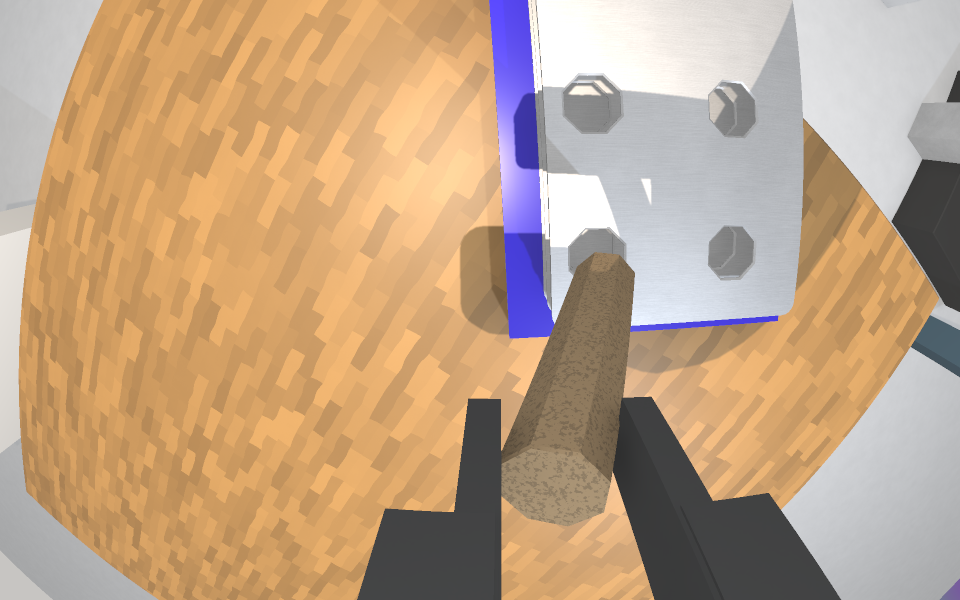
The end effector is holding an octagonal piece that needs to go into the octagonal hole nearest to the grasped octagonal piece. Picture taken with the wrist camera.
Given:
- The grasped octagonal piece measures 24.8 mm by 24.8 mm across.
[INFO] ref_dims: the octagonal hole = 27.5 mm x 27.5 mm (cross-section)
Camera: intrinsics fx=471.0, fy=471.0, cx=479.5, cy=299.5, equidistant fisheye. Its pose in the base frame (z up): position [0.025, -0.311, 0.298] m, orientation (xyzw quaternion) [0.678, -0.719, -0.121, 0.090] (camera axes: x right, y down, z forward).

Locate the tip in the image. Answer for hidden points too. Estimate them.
(605, 280)
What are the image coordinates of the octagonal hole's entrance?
(597, 257)
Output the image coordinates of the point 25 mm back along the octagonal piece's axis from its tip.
(599, 305)
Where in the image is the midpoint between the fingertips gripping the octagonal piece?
(558, 432)
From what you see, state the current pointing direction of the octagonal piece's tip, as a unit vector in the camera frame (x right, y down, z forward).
[0.32, -0.42, 0.85]
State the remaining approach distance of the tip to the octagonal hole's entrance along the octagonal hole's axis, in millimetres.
31.5 mm
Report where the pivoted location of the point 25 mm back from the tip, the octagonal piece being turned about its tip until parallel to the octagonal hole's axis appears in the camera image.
(619, 297)
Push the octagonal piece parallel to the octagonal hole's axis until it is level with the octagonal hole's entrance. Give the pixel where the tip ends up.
(591, 263)
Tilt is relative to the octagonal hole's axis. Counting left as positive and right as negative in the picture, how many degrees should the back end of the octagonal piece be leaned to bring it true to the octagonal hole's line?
-17°
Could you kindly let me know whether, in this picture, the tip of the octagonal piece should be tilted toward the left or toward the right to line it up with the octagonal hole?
The tip should be tilted toward the left.
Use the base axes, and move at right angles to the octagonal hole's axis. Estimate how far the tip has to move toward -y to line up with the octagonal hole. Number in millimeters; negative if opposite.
3.3
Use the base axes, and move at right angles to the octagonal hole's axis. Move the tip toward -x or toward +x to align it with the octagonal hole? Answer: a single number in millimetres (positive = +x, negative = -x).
3.0
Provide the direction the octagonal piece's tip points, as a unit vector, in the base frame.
[0.13, -0.30, -0.95]
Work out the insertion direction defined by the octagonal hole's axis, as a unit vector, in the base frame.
[0.00, 0.00, -1.00]
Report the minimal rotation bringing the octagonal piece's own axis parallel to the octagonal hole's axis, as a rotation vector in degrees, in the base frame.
[17, 8, 0]
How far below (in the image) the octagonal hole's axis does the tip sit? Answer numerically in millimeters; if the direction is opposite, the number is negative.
3.2
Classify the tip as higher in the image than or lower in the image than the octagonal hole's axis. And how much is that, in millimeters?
3.2 mm lower
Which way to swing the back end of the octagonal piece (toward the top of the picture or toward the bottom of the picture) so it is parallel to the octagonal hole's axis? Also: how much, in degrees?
9° up
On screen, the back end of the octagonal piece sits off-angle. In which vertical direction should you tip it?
Up
